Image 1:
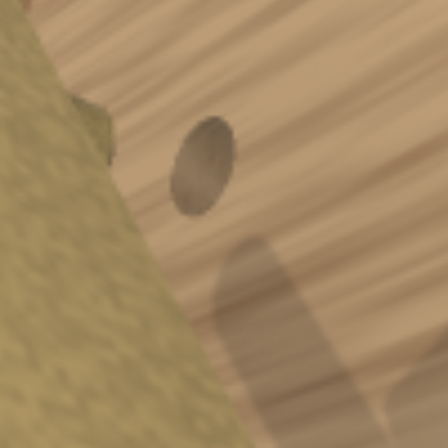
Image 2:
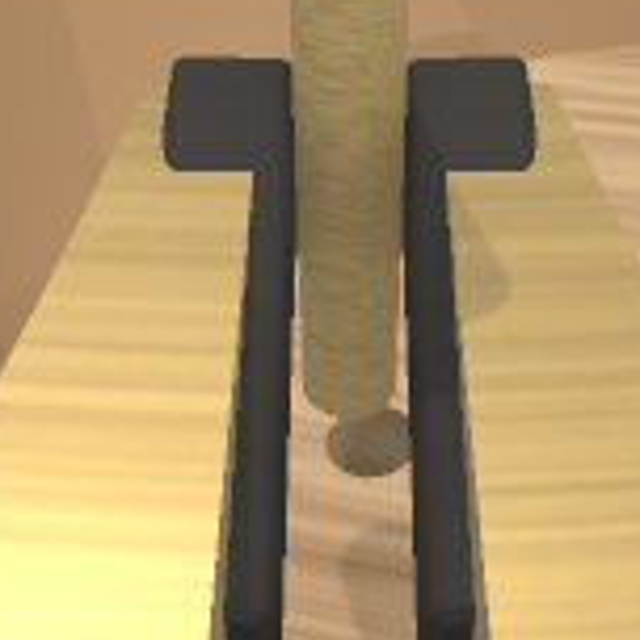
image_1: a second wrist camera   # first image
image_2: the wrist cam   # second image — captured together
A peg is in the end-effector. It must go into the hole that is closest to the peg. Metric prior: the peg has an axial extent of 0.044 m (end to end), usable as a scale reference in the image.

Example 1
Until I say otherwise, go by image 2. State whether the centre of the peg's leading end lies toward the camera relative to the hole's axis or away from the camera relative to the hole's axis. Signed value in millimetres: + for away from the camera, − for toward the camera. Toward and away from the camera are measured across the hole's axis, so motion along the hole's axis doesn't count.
-1.1
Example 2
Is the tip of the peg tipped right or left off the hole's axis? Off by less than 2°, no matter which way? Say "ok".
left
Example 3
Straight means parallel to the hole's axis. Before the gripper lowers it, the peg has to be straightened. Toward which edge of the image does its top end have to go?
Left
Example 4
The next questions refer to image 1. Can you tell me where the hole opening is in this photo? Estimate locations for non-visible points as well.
(202, 166)
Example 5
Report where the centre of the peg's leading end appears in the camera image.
(89, 157)
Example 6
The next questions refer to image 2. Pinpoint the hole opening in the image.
(372, 441)
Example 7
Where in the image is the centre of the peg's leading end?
(349, 389)
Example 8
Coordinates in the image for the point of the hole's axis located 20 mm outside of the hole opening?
(332, 257)
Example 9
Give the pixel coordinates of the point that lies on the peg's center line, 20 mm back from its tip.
(349, 179)
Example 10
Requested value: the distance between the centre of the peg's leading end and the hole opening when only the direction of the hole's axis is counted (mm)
8.1
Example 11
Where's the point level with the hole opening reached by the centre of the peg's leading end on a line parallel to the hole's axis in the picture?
(364, 455)
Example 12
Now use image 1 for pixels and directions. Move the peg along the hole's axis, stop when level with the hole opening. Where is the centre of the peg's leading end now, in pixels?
(201, 187)
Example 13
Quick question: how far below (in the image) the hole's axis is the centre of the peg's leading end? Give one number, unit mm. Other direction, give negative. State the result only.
1.2
